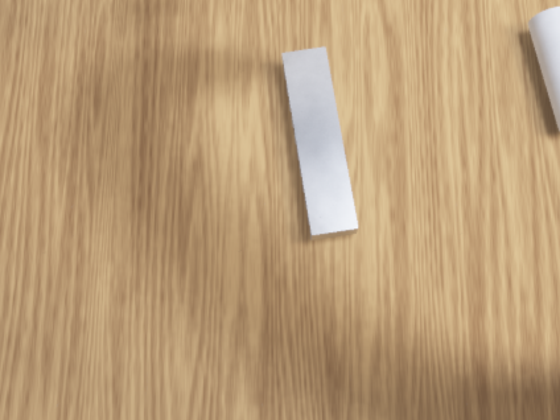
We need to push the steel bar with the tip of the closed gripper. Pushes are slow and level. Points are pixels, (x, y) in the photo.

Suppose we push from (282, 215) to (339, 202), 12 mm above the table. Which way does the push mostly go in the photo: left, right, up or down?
right

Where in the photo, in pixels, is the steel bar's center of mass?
(318, 142)

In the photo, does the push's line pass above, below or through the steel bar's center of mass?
Below it

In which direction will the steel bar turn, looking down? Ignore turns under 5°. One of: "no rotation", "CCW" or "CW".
CCW
